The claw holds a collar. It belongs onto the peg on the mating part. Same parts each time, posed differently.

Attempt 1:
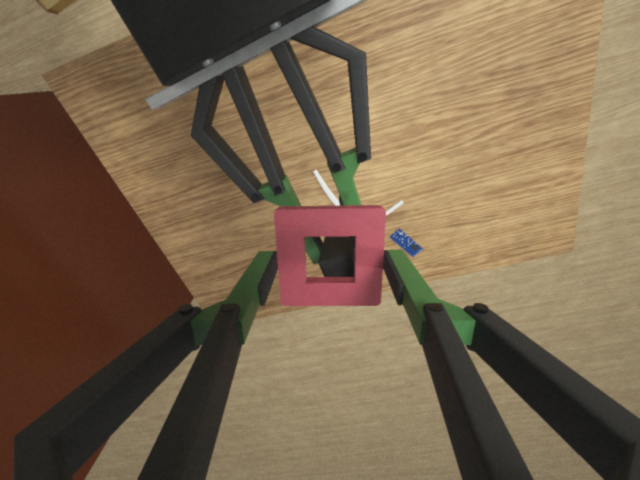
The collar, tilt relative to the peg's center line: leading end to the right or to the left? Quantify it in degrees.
4.8° left
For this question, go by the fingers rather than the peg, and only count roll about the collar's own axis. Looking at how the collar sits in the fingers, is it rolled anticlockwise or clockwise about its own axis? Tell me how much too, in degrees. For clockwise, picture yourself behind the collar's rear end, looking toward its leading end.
0.0°
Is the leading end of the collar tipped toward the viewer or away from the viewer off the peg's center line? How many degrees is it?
3.8° away
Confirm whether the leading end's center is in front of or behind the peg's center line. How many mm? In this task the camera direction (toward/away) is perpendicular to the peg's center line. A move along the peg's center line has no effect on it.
16.0 mm in front
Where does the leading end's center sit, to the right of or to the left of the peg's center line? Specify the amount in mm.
8.2 mm left
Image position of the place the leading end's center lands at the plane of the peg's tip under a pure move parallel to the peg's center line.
[331, 248]

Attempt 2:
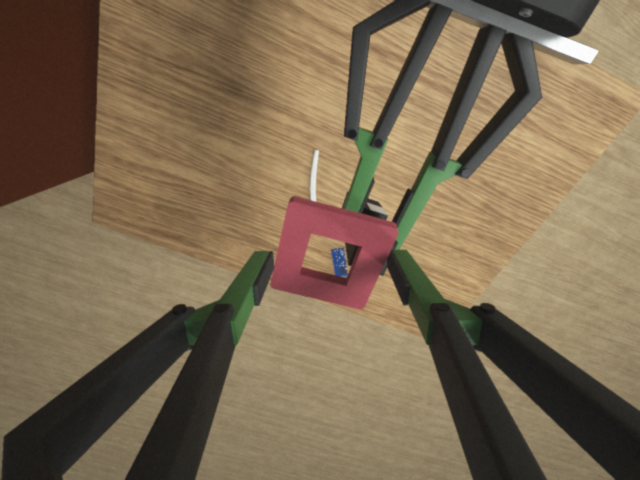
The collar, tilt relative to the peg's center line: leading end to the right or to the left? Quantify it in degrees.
4.3° right
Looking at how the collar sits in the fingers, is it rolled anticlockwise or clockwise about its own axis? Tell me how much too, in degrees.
16.0° clockwise
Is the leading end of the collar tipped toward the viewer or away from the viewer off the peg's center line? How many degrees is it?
9.9° toward
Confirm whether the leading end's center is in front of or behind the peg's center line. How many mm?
9.5 mm in front
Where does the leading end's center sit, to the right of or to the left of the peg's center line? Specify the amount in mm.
23.6 mm left
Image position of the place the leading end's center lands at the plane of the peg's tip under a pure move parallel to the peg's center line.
[330, 248]

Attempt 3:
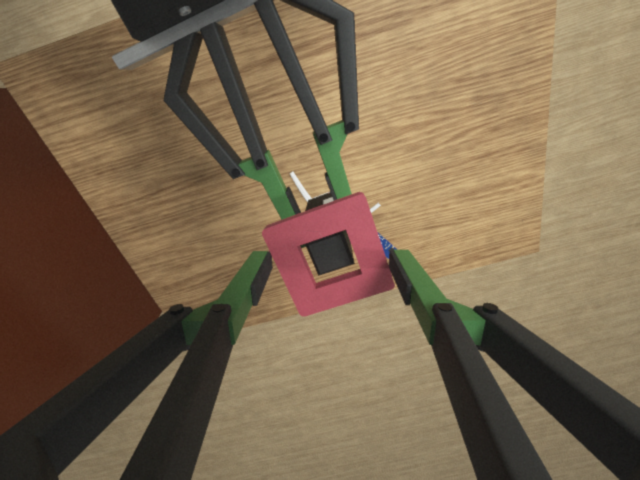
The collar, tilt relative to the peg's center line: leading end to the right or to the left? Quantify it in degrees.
0.0°
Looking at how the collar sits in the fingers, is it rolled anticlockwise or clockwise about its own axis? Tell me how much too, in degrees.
19.5° anticlockwise
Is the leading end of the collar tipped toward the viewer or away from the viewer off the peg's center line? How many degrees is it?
0.0°
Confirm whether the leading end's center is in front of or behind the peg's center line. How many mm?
0.5 mm in front
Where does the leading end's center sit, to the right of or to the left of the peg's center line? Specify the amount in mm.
0.1 mm right
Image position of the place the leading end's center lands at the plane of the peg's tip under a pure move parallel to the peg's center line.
[330, 253]

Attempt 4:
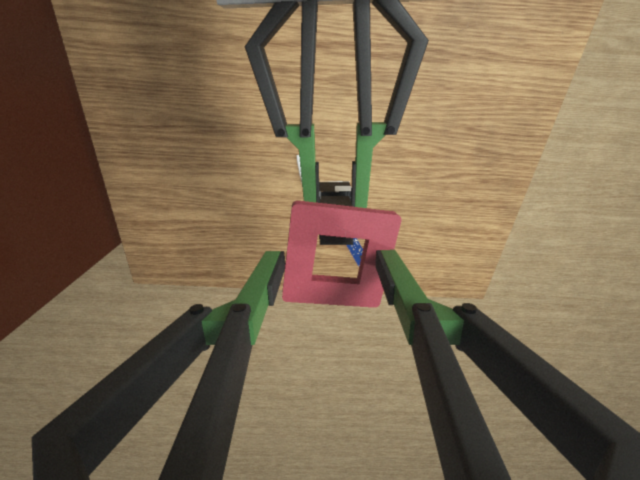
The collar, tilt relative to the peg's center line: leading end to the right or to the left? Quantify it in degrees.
6.6° left
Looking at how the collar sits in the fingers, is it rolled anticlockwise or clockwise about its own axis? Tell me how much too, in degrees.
9.4° clockwise
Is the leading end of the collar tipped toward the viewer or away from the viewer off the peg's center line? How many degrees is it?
3.3° toward
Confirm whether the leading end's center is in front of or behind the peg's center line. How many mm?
5.0 mm behind
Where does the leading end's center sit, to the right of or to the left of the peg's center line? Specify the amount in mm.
0.4 mm left
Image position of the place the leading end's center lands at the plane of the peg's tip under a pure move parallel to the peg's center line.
[336, 237]

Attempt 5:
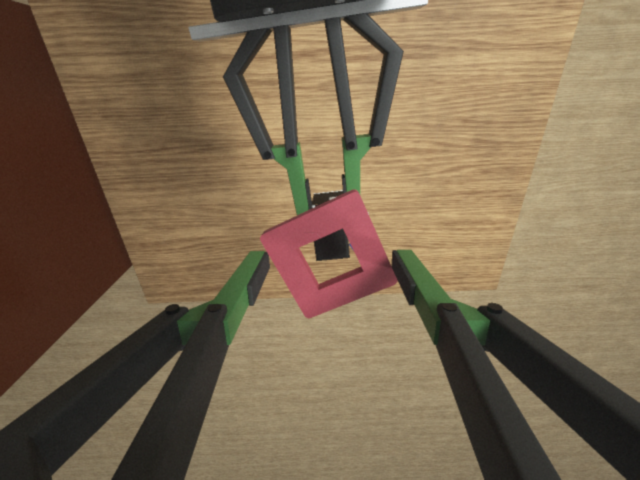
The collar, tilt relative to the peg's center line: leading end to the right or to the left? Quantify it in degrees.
0.0°
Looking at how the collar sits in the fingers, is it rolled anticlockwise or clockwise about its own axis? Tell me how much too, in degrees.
24.6° anticlockwise
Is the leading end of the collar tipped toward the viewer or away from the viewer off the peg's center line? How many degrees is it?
0.0°
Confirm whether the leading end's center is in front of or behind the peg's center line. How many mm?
4.3 mm in front
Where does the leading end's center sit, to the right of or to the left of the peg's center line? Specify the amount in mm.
0.9 mm left
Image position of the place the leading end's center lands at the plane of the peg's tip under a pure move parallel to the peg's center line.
[329, 238]

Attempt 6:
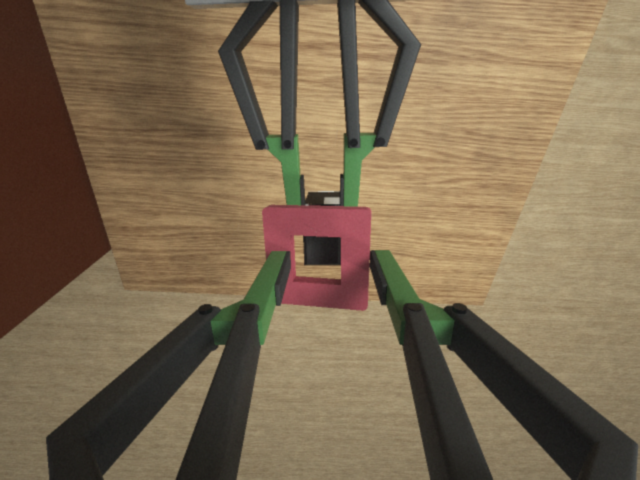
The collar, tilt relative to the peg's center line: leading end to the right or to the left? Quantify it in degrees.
9.5° right
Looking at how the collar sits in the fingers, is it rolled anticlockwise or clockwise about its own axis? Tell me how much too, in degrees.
0.2° clockwise
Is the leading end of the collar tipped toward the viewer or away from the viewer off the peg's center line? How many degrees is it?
1.0° away
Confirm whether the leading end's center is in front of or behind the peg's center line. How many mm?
0.5 mm in front
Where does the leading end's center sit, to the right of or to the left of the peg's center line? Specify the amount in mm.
1.9 mm left
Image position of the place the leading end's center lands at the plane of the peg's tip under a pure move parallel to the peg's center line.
[319, 248]

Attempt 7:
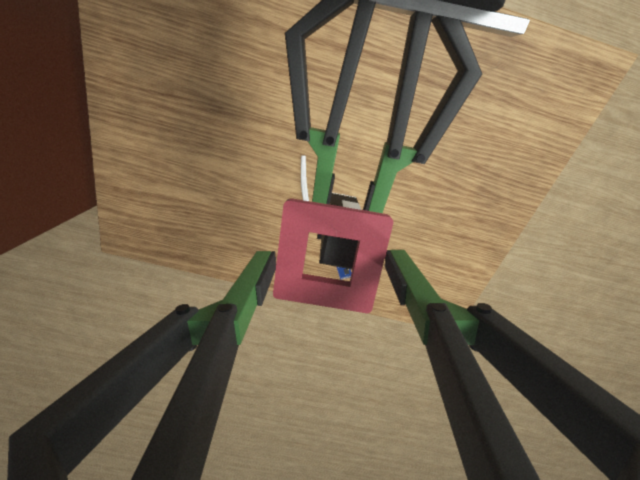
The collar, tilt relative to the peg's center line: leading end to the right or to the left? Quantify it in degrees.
0.6° right
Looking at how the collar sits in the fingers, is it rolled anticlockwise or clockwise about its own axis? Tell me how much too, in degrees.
10.1° clockwise
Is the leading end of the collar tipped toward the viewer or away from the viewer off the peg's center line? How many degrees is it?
1.4° away
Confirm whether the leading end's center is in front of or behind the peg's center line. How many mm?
1.7 mm in front
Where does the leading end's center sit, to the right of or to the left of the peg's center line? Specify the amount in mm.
6.3 mm left
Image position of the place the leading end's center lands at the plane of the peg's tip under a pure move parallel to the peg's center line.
[330, 248]
